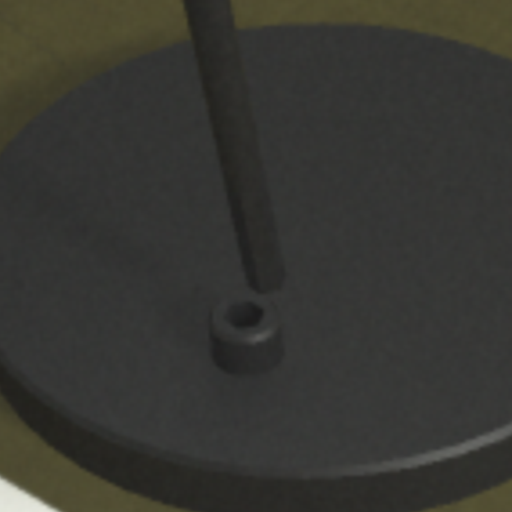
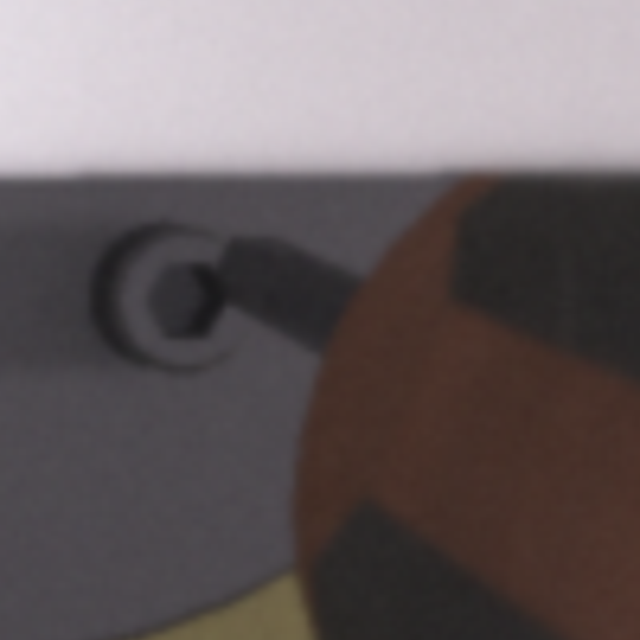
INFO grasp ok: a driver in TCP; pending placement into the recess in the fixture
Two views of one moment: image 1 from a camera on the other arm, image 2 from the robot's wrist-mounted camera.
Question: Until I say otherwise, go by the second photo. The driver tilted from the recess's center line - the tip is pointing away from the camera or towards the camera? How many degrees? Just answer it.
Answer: 4.0° away
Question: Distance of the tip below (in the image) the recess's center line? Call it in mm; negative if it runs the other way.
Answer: -1.6
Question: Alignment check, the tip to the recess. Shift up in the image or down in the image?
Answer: down
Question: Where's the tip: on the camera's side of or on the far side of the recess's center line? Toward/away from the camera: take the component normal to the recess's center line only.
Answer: far side
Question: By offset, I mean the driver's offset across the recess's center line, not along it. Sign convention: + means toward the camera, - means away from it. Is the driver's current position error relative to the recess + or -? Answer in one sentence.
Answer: The error is -.
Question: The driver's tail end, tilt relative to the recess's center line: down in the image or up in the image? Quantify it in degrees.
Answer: 4.3° down
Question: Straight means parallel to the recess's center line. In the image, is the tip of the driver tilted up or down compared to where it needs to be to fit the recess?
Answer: up
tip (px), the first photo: (267, 283)
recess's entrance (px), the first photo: (244, 315)
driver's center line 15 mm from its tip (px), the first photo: (232, 121)
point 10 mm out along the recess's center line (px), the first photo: (233, 215)
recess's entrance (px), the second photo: (187, 300)
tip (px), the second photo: (251, 269)
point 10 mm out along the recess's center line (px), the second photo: (256, 313)
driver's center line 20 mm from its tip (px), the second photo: (367, 329)
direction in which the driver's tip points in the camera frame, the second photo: [-0.38, -0.06, 0.92]
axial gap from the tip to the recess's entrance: 3.4 mm
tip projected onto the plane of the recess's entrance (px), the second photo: (227, 266)
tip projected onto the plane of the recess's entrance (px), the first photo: (270, 316)
